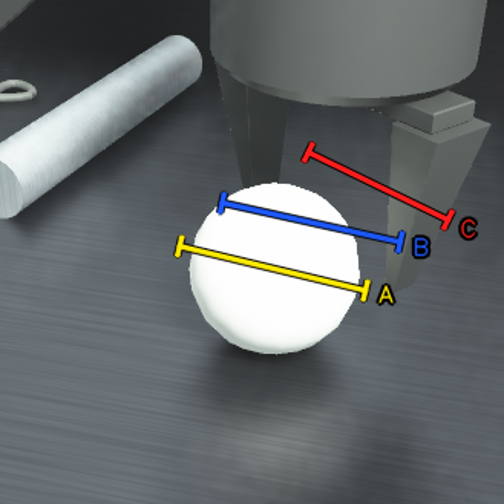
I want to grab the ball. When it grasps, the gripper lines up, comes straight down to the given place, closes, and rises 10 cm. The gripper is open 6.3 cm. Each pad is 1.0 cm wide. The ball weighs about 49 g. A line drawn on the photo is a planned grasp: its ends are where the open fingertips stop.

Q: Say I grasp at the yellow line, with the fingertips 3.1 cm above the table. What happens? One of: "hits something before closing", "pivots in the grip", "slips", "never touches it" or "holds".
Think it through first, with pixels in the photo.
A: Open fingertips: (179, 246) and (365, 290)
Way in: clear.
The fingers overlap it by 2.3 cm from their tips.
Width at the pads: 5.2 cm
Once gripped, the pads press on it about 10° from head-on.
Weight: about 49 g
Center of mass: (274, 269), 0.6 cm horizontally from the middle of where it's gripped
The pads can hold that.
Answer: holds
